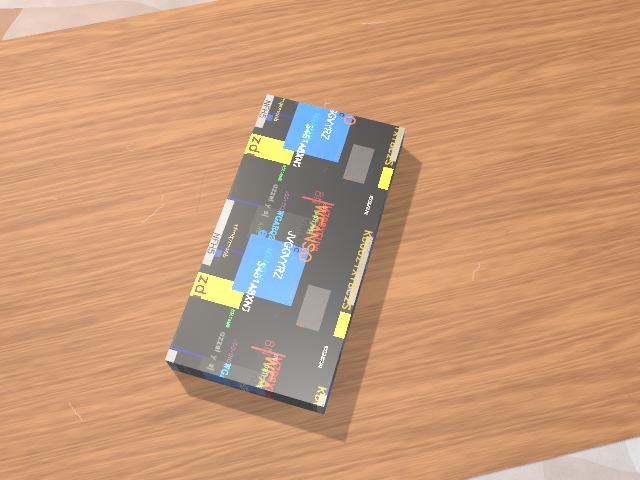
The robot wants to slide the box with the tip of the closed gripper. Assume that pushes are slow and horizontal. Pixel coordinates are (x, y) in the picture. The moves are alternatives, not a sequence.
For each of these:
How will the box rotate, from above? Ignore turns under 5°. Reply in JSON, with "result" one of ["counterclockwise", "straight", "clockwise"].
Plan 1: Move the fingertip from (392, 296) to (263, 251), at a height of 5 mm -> {"result": "clockwise"}
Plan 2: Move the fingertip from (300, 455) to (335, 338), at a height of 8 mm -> {"result": "counterclockwise"}
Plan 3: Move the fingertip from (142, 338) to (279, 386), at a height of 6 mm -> {"result": "counterclockwise"}
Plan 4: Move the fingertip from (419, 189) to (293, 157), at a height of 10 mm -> {"result": "counterclockwise"}
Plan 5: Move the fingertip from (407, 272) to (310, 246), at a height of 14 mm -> {"result": "straight"}
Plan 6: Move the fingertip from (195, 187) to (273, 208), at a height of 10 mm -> {"result": "clockwise"}
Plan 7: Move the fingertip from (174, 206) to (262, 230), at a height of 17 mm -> {"result": "straight"}
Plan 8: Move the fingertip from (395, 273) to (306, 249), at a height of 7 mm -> {"result": "straight"}
